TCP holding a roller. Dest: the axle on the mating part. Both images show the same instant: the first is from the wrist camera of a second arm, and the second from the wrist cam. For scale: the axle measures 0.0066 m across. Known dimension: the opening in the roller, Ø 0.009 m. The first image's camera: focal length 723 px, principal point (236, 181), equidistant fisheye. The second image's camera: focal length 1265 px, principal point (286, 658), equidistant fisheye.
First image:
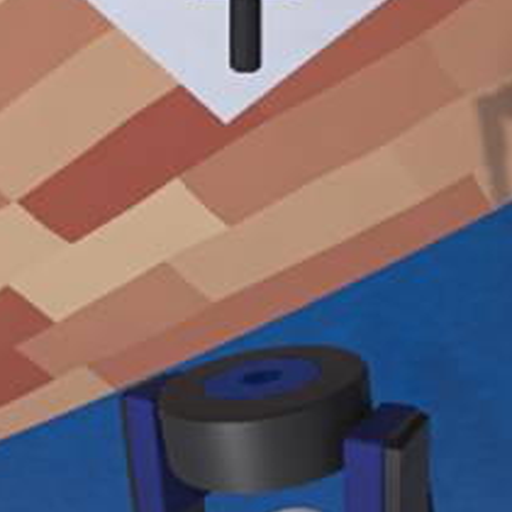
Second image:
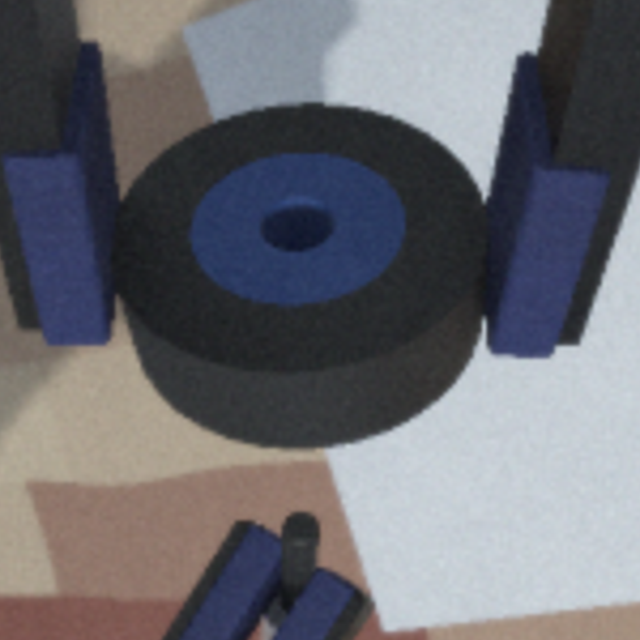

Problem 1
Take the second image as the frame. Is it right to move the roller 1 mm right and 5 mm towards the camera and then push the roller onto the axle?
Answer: Not yet. Tilt the roller's back end 6.1 deg right and 8.4 deg towards the camera, pivoting on its leading end. Then make that move, and slide it straight on.
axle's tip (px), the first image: (245, 71)
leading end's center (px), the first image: (261, 377)
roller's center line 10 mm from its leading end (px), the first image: (268, 420)
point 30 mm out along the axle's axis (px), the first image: (245, 219)
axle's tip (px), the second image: (301, 527)
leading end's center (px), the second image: (307, 309)
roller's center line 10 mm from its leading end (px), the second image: (301, 256)
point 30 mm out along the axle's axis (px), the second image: (306, 452)
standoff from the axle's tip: 63 mm
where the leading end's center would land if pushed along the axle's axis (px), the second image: (296, 502)
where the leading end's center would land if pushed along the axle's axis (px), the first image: (261, 74)
